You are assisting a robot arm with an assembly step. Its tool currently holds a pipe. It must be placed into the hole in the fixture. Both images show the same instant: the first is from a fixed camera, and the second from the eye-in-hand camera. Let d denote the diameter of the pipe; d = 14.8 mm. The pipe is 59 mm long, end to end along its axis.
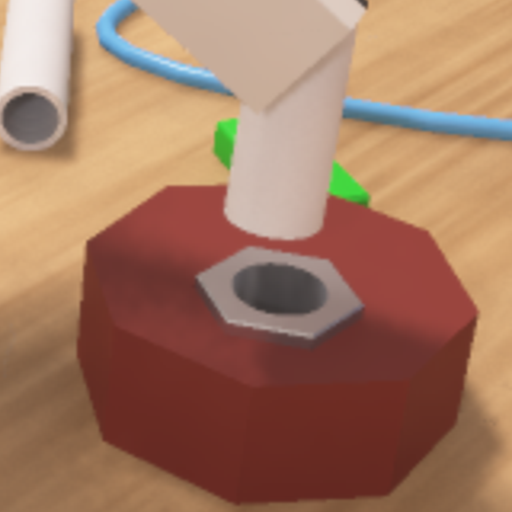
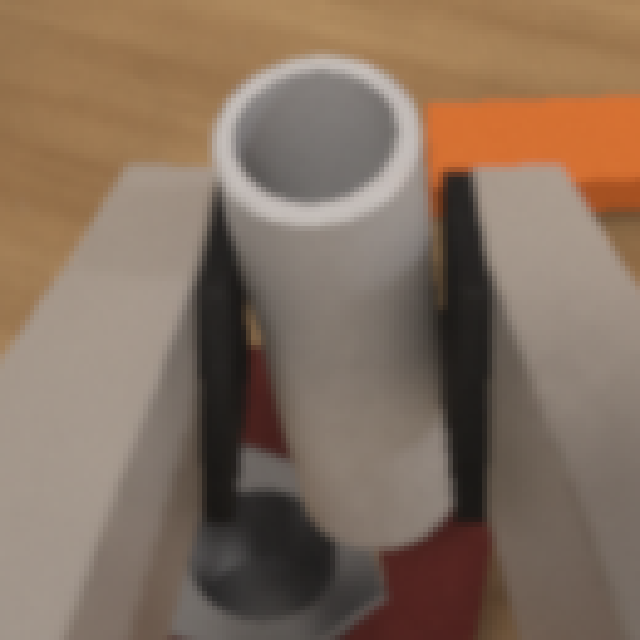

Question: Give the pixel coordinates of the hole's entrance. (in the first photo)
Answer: (279, 288)

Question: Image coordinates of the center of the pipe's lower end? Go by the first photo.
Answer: (273, 216)

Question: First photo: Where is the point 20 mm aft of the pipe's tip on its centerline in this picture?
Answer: (293, 94)

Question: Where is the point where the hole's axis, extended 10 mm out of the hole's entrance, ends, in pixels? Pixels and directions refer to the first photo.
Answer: (287, 235)

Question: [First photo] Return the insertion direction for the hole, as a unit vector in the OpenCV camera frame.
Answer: [-0.07, 0.87, 0.49]

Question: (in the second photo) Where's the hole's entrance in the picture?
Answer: (262, 554)

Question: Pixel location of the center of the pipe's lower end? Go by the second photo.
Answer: (378, 480)

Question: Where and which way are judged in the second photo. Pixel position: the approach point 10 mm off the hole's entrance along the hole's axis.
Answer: (258, 518)

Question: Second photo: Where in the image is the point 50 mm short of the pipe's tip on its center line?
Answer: (327, 206)

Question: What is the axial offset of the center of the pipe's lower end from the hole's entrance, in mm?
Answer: 19.6 mm

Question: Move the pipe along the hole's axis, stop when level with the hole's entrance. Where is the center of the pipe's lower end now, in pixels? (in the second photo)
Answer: (376, 554)

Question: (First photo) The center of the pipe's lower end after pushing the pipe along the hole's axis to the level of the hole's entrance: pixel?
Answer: (258, 325)

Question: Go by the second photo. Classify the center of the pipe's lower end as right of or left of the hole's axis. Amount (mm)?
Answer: Right, 11.7 mm

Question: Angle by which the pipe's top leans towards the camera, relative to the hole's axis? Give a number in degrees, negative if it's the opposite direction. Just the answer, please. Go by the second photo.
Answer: -0.3

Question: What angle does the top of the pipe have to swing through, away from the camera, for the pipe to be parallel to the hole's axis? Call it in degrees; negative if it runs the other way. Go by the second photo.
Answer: -0.3

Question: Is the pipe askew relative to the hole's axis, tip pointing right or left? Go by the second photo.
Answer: Right

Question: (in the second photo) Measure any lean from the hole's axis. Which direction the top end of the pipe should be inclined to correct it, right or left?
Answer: It should be inclined to the right.
